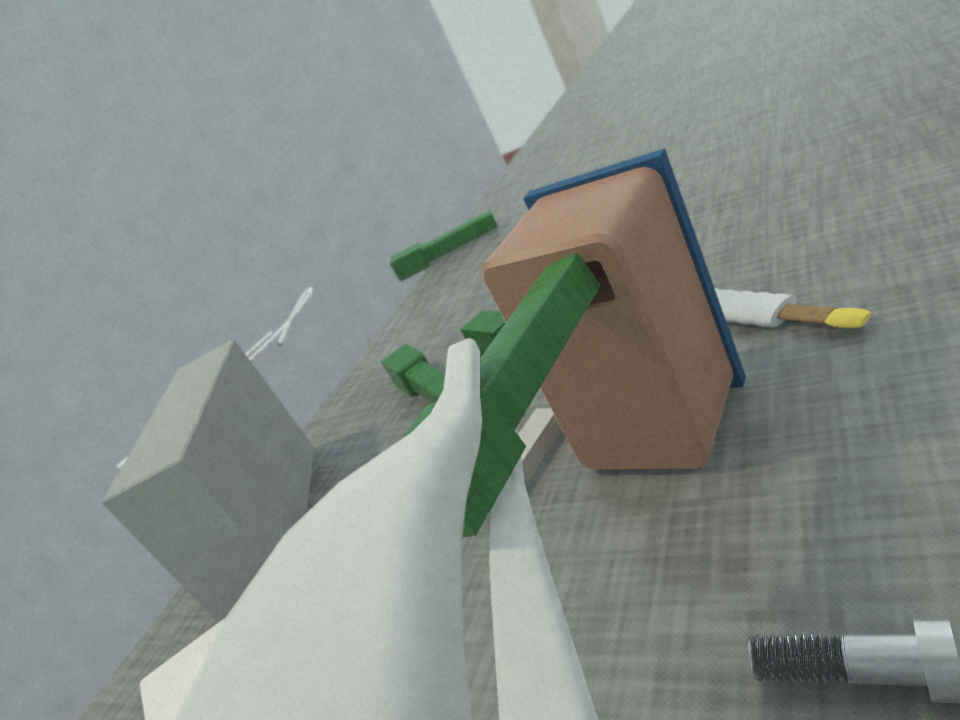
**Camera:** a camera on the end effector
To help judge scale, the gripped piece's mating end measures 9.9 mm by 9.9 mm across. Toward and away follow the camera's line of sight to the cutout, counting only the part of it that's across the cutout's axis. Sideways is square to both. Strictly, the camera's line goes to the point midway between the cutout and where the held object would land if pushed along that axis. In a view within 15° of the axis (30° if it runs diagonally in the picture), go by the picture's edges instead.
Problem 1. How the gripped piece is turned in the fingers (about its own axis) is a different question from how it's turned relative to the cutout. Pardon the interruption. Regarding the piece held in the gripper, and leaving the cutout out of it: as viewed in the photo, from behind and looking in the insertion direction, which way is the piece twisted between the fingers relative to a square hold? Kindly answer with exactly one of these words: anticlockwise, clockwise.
anticlockwise

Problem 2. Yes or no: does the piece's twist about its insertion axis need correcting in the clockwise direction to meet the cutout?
Yes

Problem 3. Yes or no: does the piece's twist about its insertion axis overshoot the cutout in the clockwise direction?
No

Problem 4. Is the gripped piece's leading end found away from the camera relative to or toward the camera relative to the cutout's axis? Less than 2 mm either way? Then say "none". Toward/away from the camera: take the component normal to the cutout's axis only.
none

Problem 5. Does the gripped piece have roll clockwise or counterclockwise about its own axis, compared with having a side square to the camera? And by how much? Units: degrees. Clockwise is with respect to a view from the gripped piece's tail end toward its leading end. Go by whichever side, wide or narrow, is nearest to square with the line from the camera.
Clockwise, 27 degrees
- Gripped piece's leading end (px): [572, 277]
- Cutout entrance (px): [586, 285]
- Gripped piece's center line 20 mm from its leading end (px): [538, 329]
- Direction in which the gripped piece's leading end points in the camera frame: [0.43, -0.61, 0.67]

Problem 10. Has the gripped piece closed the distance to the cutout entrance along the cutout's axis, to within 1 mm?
Yes
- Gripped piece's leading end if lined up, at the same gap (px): [586, 286]
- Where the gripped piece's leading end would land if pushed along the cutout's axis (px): [572, 277]
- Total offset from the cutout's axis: 3.7 mm
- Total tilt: 0 degrees
